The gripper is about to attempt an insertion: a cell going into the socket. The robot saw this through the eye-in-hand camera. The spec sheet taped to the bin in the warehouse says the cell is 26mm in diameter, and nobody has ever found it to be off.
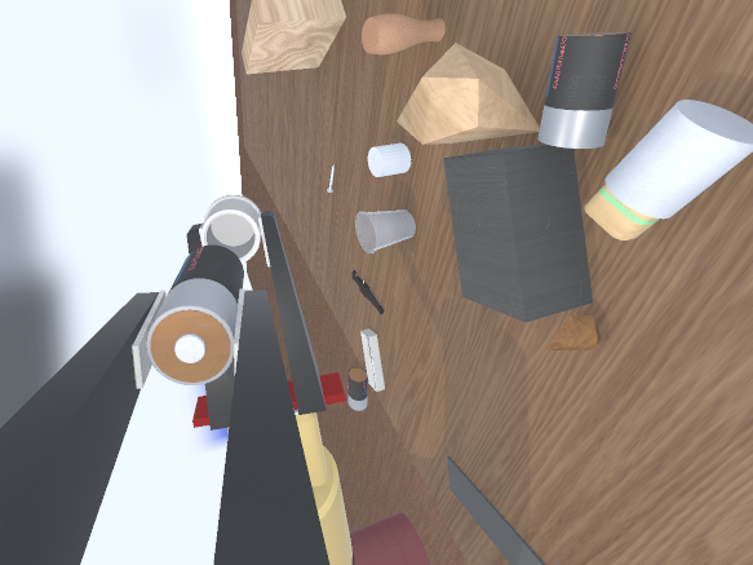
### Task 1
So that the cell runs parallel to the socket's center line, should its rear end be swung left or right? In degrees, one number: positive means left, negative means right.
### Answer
-1
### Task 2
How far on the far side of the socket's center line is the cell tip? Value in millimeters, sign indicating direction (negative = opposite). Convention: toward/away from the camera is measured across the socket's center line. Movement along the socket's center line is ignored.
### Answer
-5.8
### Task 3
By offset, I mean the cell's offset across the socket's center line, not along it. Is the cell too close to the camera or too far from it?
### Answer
Too close
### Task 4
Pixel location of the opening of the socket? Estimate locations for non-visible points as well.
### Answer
(230, 238)
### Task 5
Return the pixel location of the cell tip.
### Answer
(213, 273)
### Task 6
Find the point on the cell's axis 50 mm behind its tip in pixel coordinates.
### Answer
(190, 347)
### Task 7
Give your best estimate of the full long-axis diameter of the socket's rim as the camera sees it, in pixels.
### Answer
49 px
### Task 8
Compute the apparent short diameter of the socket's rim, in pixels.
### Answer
46 px
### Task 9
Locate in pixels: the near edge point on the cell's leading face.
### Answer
(219, 245)
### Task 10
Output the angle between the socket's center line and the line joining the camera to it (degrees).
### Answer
22°
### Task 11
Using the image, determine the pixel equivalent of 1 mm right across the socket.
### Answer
1.8
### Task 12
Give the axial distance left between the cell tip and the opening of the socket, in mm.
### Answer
57.4 mm
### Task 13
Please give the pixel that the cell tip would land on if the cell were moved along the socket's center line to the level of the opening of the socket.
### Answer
(225, 227)
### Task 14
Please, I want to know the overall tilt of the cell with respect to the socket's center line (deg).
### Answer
2°
